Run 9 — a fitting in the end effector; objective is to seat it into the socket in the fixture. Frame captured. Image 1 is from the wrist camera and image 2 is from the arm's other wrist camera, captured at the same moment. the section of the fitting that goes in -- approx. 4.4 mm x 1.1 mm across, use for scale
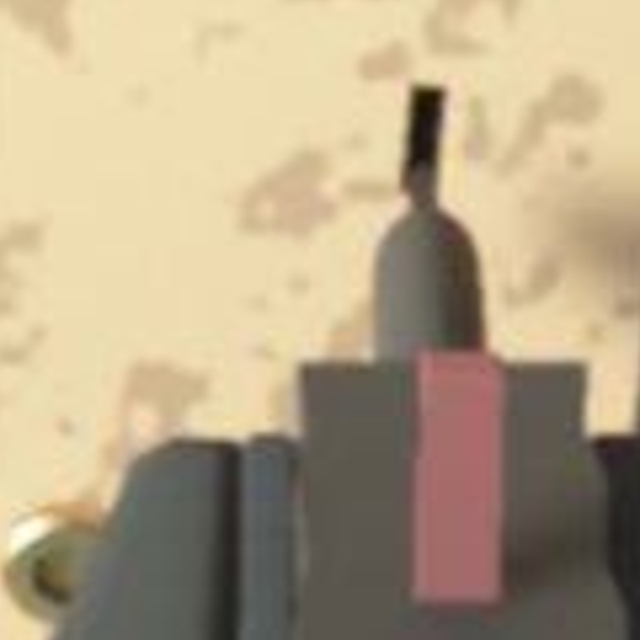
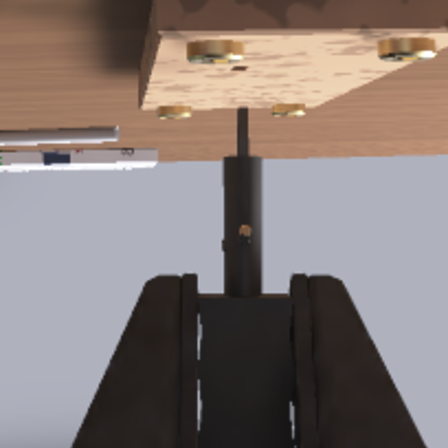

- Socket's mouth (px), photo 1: (425, 141)
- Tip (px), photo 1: (422, 216)
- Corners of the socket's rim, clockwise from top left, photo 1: (410, 84), (451, 87), (440, 198), (400, 194)
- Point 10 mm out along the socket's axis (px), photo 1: (428, 251)
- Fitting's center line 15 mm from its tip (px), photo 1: (435, 416)
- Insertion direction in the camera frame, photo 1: [0.02, -0.32, 0.95]
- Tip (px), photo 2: (242, 109)
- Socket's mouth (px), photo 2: (239, 68)
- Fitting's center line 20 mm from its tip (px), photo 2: (243, 296)
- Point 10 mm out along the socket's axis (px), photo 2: (242, 159)
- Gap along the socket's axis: 5 mm
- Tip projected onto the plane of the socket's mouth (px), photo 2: (241, 67)
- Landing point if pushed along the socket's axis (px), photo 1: (421, 167)

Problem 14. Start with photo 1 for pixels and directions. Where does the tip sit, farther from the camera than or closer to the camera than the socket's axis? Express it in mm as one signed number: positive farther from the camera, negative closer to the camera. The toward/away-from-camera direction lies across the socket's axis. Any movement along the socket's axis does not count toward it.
1

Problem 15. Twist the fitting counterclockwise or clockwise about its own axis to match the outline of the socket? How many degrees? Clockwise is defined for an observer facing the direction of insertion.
4° clockwise

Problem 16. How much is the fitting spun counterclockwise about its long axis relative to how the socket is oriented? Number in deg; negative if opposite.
4

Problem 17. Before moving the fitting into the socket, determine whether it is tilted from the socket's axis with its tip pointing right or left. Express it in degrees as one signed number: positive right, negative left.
-1

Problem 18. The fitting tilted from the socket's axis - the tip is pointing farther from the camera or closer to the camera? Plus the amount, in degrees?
2° closer

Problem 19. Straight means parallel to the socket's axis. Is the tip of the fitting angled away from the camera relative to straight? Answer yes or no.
no

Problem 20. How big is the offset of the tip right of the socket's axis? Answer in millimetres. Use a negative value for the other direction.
0
